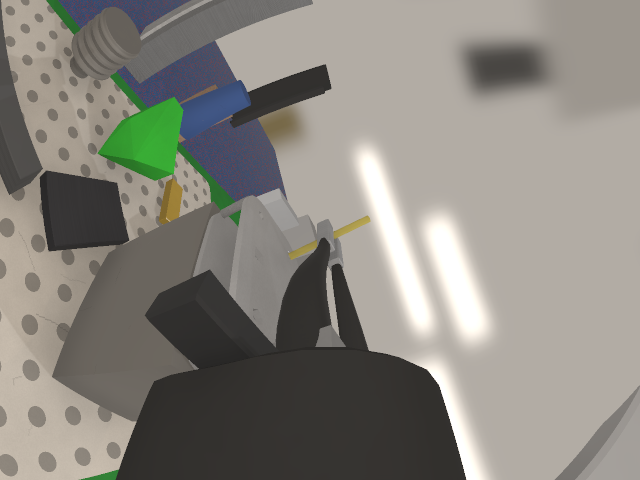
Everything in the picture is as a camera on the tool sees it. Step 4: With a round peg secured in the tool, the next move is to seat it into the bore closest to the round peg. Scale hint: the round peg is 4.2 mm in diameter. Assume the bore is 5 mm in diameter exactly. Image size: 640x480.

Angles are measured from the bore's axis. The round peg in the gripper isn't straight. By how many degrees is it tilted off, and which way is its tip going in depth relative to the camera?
12°, tip toward the camera

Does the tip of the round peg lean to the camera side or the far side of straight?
It leans to the camera side, by 12°.

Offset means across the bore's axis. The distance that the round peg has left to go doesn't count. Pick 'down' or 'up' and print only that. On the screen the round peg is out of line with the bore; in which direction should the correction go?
up

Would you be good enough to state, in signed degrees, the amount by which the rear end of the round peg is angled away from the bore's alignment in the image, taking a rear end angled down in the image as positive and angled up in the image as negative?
-2°

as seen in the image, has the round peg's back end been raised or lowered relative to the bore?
it's been raised.

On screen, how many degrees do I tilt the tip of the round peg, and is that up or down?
2°, up
